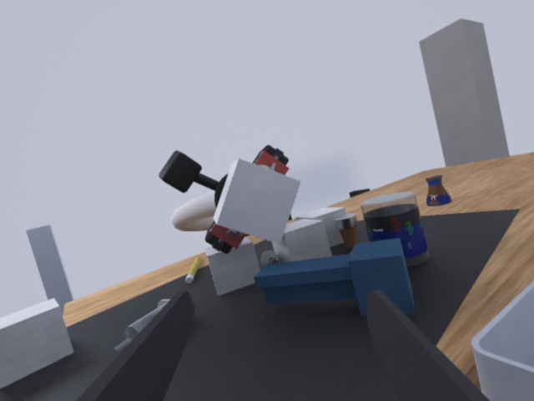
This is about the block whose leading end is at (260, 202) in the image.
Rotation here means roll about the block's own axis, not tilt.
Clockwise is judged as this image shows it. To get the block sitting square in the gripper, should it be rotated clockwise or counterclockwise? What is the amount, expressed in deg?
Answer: clockwise, 15°
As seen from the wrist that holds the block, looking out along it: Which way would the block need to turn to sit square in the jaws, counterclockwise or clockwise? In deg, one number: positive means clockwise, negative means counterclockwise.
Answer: -15
